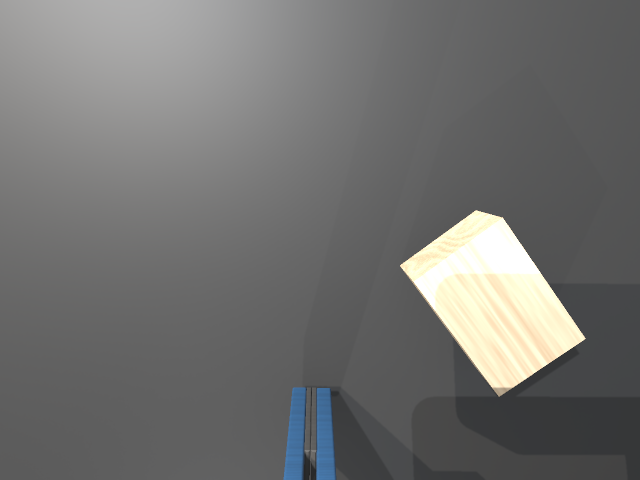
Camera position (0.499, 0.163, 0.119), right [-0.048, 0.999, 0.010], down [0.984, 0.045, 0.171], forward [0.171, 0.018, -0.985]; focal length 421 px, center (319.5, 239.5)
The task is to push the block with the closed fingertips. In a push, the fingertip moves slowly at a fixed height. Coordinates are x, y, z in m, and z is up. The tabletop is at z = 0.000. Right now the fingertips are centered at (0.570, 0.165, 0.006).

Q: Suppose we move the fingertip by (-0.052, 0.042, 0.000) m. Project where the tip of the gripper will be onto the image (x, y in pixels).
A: (472, 247)

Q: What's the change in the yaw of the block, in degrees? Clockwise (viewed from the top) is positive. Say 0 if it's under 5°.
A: 52
